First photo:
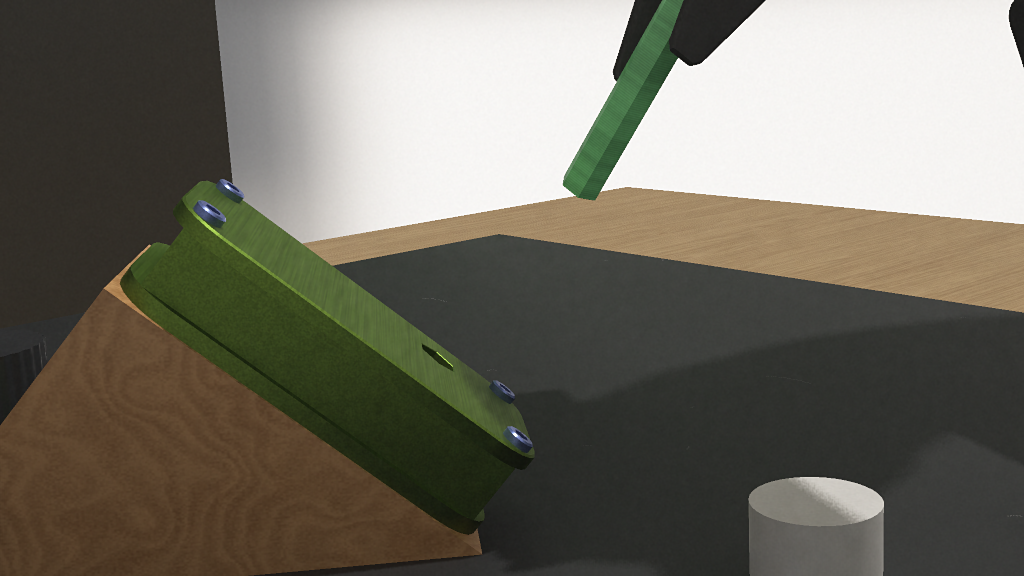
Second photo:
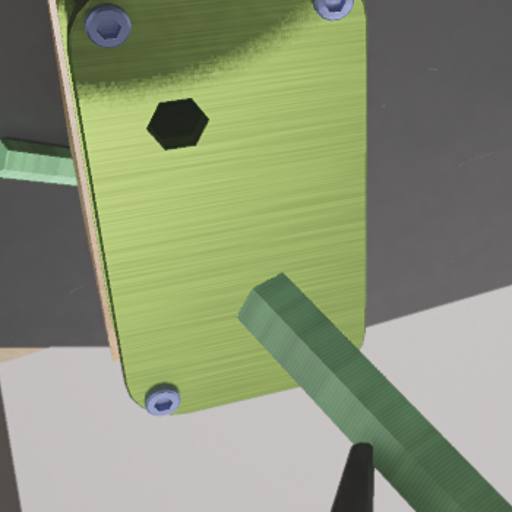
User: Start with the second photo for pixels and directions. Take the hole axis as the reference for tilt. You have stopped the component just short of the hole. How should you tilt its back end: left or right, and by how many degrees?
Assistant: Left, 19°
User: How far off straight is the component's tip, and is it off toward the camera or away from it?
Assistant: 18°, toward the camera
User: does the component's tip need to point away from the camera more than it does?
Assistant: yes
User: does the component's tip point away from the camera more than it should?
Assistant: no
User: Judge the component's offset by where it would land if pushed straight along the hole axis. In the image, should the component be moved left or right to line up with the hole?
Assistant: Left
